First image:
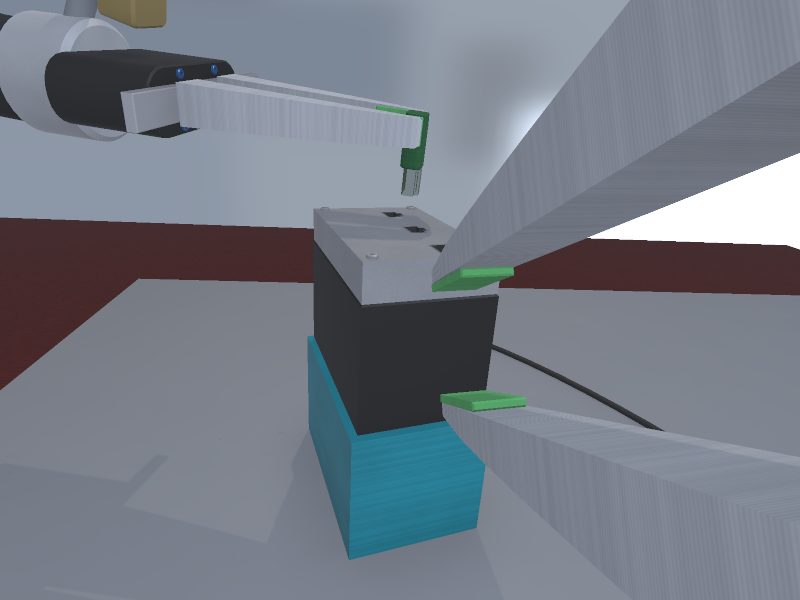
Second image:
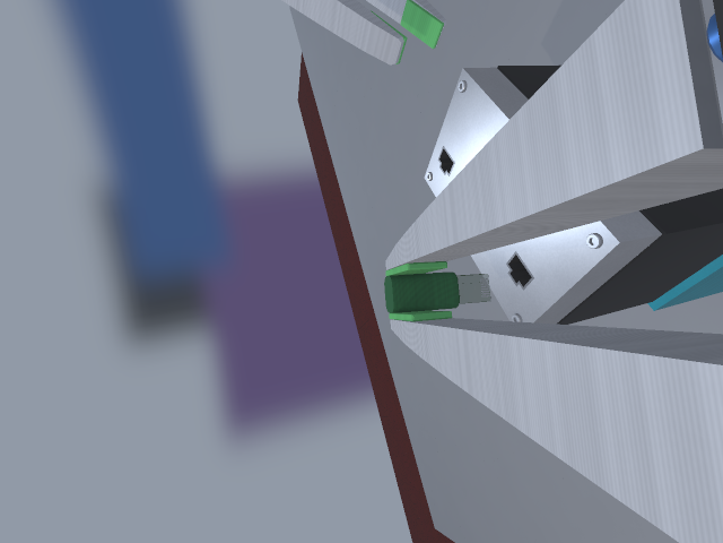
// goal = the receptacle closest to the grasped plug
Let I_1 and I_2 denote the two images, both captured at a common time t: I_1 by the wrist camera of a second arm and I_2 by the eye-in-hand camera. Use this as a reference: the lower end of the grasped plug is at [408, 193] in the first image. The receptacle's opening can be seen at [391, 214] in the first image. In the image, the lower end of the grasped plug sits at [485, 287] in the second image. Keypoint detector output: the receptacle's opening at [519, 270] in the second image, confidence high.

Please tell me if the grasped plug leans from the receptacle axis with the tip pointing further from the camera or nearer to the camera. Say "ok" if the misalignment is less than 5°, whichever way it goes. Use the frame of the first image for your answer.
further
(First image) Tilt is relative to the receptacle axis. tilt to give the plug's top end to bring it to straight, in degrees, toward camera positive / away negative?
-8°
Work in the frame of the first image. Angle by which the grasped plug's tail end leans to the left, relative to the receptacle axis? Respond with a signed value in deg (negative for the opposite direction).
-3
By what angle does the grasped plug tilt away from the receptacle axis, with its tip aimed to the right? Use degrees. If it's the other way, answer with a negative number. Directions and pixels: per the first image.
-3
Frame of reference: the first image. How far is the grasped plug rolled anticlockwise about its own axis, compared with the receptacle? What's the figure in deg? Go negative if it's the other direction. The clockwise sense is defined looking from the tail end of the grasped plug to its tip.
-30
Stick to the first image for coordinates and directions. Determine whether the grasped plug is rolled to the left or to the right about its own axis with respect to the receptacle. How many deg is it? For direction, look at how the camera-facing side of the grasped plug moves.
30° left
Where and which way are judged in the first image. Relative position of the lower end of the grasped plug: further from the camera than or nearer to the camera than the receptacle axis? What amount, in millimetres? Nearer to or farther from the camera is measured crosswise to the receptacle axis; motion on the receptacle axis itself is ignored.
3.0 mm further
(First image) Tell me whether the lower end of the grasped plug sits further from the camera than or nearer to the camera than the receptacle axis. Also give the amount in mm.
3.0 mm further
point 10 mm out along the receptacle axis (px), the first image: [392, 196]
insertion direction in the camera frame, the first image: [-0.05, 0.93, 0.37]
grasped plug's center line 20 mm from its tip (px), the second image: [441, 290]
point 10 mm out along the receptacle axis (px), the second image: [499, 274]
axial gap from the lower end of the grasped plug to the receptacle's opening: 12.0 mm
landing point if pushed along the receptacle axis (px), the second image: [509, 282]
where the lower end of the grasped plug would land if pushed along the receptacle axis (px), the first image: [407, 214]
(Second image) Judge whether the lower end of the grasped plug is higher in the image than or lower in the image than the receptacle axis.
lower
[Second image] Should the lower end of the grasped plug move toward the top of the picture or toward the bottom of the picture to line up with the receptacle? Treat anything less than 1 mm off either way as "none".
up
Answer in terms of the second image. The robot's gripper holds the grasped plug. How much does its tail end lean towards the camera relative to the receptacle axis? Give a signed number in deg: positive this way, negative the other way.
-4
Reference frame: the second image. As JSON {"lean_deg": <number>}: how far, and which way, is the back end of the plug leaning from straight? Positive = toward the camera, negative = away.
{"lean_deg": -4}
